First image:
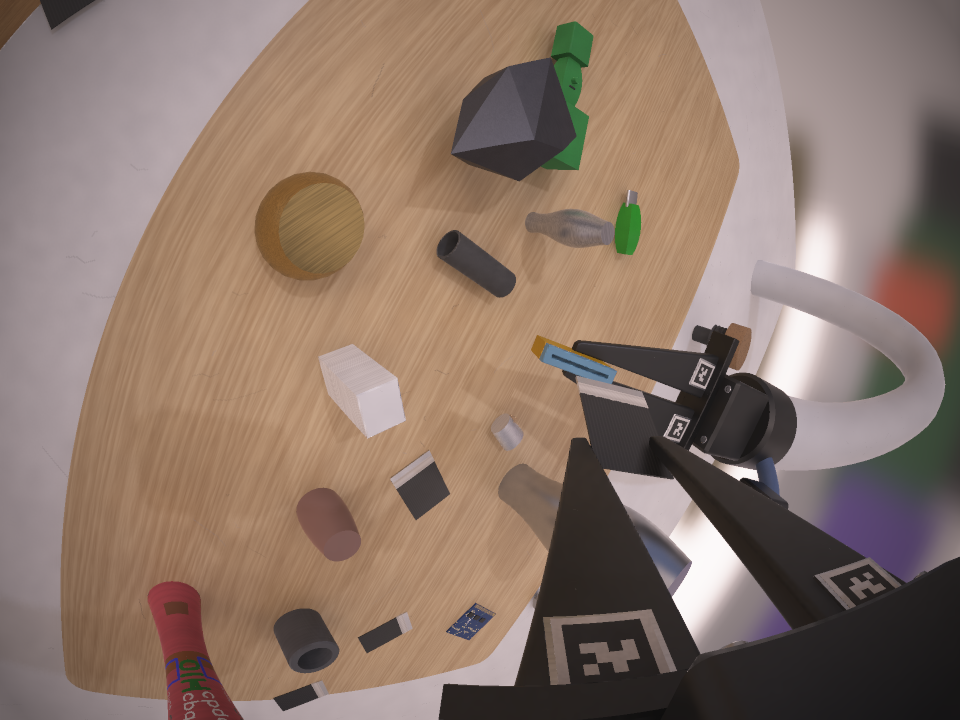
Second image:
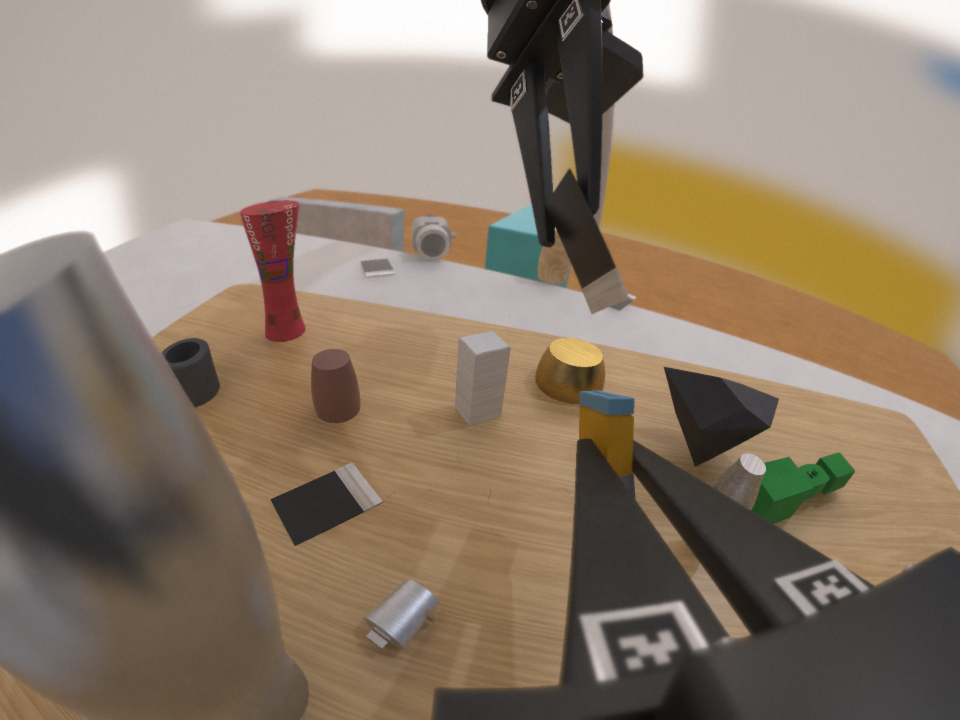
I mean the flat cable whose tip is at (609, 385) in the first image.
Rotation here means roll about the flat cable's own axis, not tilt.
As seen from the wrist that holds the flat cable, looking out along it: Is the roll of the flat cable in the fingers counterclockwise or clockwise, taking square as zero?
clockwise

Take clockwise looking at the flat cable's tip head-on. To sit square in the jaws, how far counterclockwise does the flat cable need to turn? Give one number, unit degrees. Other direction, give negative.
-15

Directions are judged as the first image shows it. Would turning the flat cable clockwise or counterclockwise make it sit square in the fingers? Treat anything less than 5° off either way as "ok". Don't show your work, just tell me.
counterclockwise

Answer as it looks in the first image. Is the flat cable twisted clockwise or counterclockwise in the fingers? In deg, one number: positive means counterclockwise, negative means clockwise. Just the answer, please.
-15
